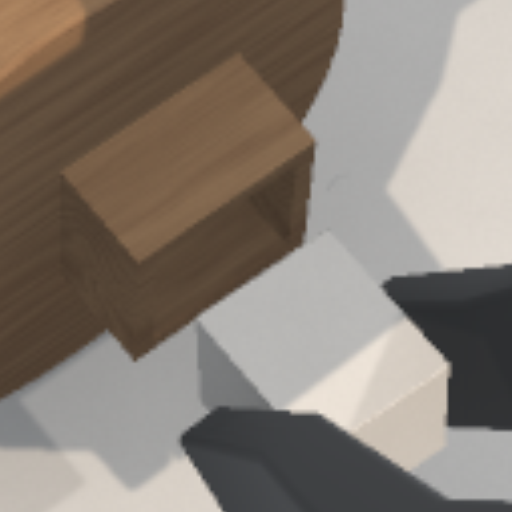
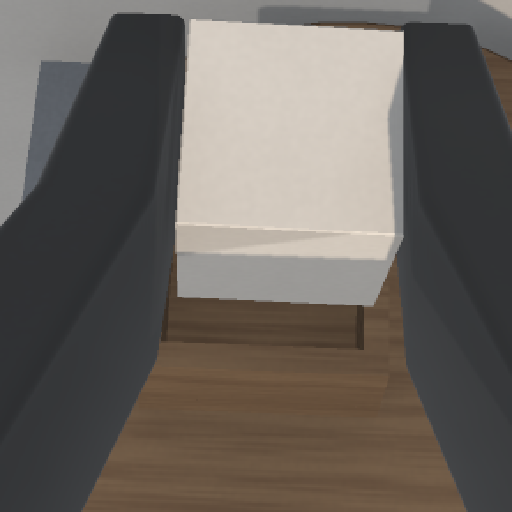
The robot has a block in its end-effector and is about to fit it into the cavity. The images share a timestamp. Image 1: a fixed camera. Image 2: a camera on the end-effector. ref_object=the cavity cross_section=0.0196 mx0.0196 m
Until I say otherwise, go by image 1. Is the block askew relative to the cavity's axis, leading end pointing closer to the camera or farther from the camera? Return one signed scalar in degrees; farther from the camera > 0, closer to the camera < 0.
6
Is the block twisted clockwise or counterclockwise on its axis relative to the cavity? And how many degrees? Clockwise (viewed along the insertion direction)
0°
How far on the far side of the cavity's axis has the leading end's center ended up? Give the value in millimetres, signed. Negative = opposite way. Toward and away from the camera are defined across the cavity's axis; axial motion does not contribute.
0.5
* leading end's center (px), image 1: (263, 315)
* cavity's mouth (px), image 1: (224, 253)
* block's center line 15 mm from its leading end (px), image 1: (345, 409)
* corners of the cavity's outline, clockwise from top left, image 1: (156, 260), (297, 164), (288, 245), (153, 339)
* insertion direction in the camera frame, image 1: [-0.63, -0.70, 0.34]
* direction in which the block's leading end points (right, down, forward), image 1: [-0.61, -0.66, 0.43]
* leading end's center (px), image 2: (279, 208)
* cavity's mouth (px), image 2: (265, 251)
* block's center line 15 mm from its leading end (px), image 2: (288, 152)
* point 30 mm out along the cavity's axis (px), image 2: (275, 108)
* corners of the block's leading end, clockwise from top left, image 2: (189, 115), (374, 126), (373, 306), (177, 297)
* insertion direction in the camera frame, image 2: [-0.04, 0.50, 0.86]
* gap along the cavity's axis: 8.3 mm
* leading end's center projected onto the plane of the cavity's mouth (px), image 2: (276, 243)
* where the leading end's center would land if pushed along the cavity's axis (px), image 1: (216, 261)
